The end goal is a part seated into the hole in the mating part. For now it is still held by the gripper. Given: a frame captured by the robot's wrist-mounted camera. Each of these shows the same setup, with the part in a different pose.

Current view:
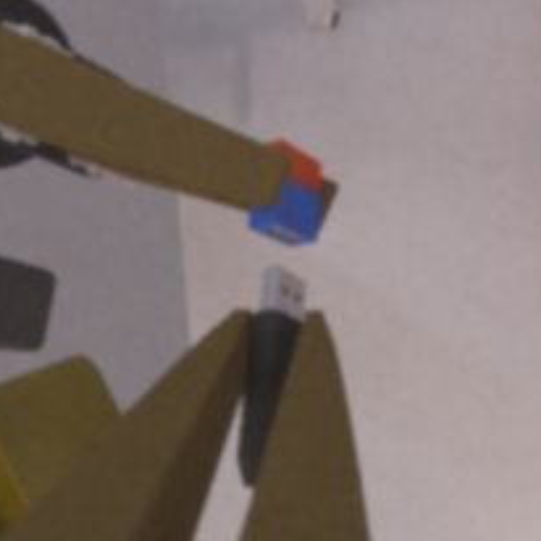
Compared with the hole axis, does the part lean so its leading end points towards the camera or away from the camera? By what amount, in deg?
away, 8 degrees

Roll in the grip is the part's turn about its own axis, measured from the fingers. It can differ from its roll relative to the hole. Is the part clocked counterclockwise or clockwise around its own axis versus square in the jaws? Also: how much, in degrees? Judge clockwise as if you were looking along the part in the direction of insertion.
counterclockwise, 30 degrees

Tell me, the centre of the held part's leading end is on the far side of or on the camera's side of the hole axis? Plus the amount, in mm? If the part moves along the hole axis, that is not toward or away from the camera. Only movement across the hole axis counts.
camera's side, 4.5 mm

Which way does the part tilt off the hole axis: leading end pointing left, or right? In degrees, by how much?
right, 1 degree

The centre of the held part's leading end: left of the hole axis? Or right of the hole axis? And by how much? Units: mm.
right, 1.2 mm

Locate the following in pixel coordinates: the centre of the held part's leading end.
(285, 275)

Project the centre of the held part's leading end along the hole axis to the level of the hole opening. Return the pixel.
(288, 230)

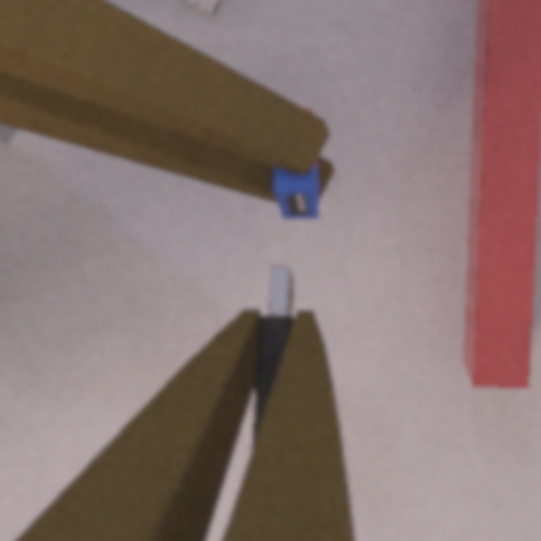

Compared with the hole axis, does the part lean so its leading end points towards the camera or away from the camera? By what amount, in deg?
towards, 5 degrees

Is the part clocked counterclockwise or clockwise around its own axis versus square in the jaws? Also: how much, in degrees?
0 degrees

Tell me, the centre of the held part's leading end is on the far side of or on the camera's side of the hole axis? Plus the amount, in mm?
far side, 1.9 mm

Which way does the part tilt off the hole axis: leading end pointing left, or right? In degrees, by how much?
right, 2 degrees

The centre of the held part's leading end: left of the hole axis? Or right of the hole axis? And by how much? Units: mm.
left, 3.4 mm

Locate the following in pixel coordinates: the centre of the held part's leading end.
(283, 272)

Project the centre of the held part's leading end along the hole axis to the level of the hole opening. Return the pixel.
(283, 208)

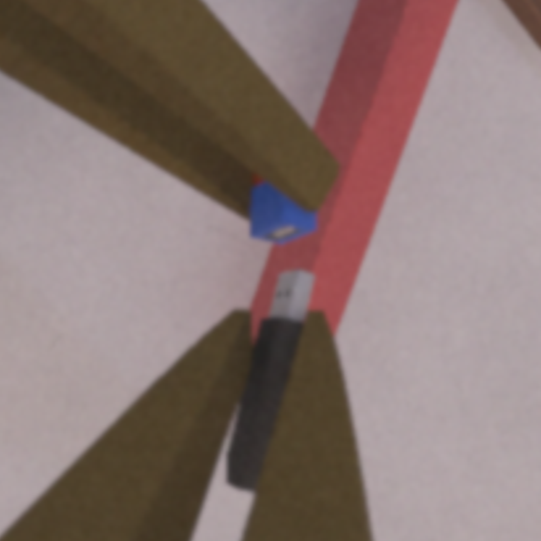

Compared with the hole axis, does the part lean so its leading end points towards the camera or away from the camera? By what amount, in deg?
towards, 3 degrees

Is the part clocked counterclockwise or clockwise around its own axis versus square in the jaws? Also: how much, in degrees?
clockwise, 31 degrees

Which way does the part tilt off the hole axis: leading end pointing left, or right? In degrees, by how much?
right, 10 degrees

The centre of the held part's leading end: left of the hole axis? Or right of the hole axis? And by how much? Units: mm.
right, 4.3 mm

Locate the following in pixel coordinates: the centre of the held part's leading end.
(297, 273)

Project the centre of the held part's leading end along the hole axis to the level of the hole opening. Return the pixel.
(299, 234)

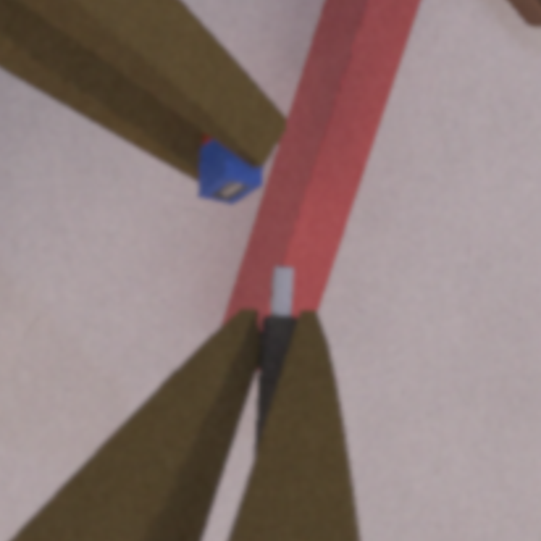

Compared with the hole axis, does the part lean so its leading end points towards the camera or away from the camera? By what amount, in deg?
0 degrees

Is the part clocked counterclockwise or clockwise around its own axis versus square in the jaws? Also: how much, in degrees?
clockwise, 11 degrees

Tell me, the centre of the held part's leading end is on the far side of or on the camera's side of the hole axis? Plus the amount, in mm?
far side, 6.3 mm

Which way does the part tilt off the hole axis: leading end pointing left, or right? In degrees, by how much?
0 degrees

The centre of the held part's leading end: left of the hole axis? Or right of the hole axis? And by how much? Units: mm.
right, 14.0 mm

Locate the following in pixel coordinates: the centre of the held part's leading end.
(282, 272)

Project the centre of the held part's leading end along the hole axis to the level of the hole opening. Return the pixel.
(286, 204)

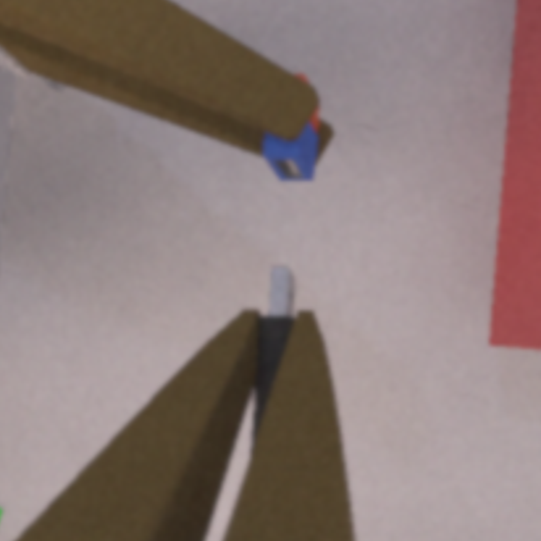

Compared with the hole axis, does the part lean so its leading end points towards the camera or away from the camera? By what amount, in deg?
0 degrees

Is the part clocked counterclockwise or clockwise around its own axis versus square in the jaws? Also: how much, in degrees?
0 degrees

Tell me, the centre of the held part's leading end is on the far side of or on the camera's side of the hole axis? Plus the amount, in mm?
camera's side, 4.9 mm

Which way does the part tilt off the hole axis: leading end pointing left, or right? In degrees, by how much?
left, 1 degree

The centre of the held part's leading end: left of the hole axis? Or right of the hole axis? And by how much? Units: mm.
right, 1.0 mm

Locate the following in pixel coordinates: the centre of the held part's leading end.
(284, 272)

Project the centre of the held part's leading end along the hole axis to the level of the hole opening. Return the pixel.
(293, 162)

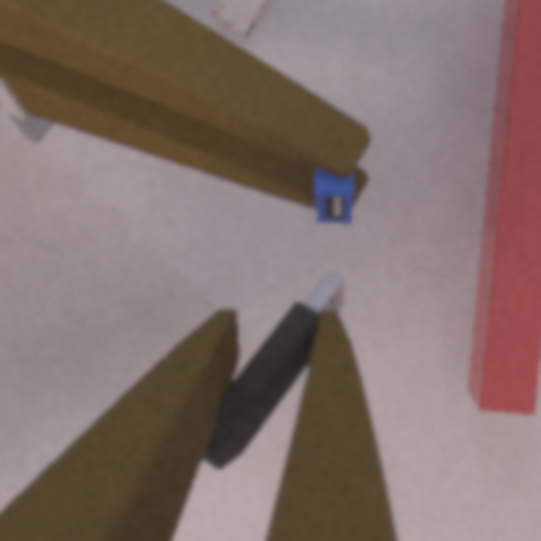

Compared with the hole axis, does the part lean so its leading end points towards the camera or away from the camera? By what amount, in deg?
away, 8 degrees

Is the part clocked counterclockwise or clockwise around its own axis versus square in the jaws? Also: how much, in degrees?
clockwise, 3 degrees

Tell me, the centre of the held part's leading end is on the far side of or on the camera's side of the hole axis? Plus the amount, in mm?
far side, 1.9 mm

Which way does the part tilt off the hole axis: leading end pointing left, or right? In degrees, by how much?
right, 31 degrees

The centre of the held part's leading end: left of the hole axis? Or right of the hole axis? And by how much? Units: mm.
right, 1.7 mm

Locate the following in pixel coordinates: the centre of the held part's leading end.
(337, 286)

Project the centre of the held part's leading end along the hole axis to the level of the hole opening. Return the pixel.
(340, 212)

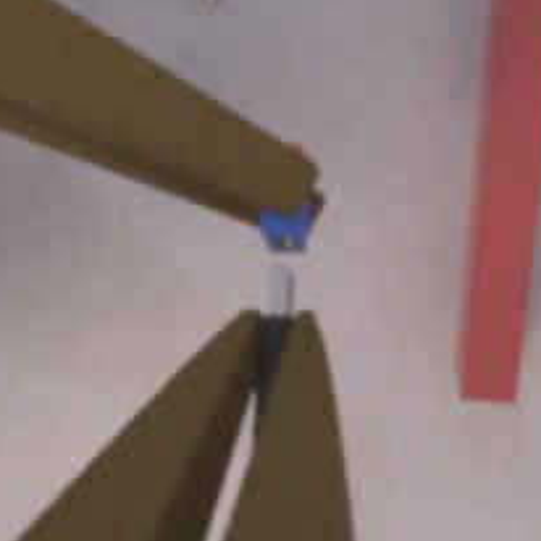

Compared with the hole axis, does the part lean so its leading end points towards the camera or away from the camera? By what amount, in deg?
0 degrees

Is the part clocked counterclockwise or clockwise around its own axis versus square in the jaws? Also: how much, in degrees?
0 degrees

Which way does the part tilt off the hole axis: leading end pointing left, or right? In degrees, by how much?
0 degrees

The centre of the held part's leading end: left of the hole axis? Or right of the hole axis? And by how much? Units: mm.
0.0 mm

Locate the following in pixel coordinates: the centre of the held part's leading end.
(283, 272)

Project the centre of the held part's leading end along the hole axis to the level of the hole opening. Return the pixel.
(284, 244)

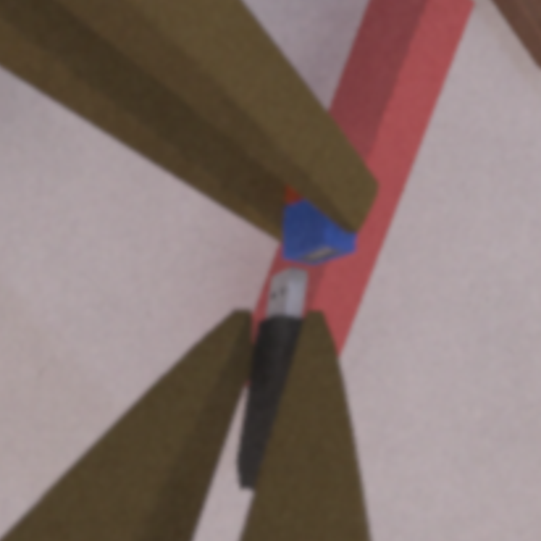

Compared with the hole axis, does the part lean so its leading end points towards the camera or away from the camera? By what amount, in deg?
away, 1 degree

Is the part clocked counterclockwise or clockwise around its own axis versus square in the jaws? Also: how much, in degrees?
clockwise, 31 degrees

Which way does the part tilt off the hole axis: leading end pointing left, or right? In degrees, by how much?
right, 5 degrees

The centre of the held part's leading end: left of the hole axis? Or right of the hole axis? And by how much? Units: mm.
left, 6.7 mm

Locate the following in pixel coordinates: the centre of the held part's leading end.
(289, 273)

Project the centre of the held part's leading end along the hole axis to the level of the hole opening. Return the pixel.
(290, 263)
